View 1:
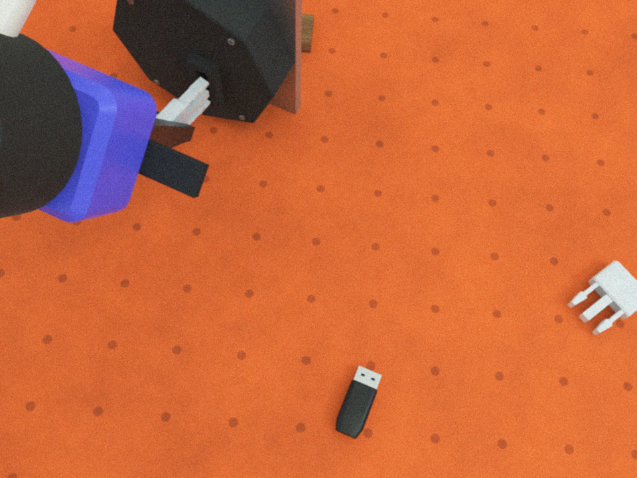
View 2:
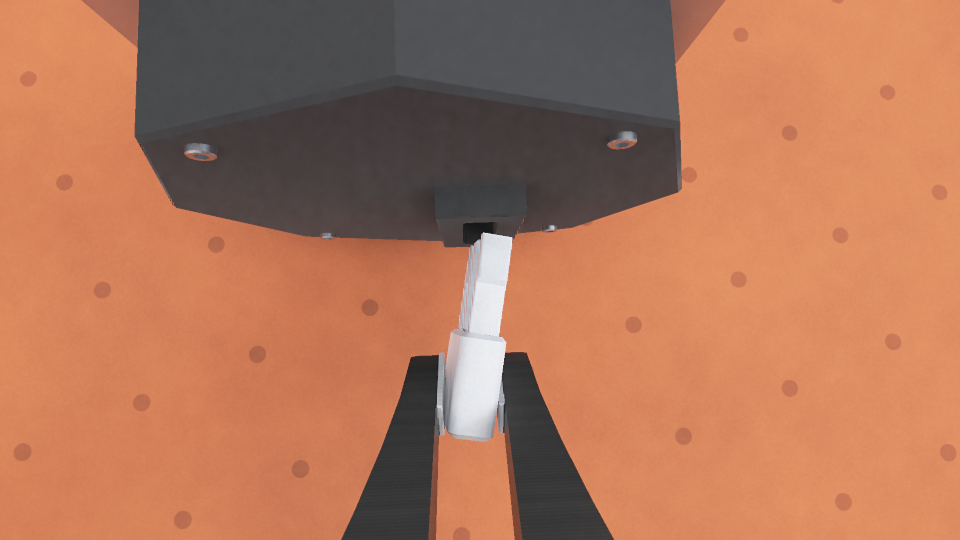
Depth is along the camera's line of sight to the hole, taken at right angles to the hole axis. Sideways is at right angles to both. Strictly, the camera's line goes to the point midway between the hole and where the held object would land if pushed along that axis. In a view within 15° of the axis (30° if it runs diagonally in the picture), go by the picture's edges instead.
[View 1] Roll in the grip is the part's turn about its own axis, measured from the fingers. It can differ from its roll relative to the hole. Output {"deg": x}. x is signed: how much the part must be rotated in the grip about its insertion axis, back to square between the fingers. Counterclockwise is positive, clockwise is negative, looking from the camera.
{"deg": 7}

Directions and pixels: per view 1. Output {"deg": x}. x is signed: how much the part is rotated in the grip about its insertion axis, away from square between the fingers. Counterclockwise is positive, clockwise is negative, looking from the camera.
{"deg": -7}

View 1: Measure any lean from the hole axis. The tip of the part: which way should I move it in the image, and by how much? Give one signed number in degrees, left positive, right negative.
9°

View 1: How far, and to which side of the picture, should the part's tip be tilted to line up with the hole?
9° to the left

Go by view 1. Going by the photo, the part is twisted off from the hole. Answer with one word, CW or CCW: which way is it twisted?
CW

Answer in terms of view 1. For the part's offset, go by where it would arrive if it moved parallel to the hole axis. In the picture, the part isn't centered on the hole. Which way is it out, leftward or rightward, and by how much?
Rightward, 2 mm
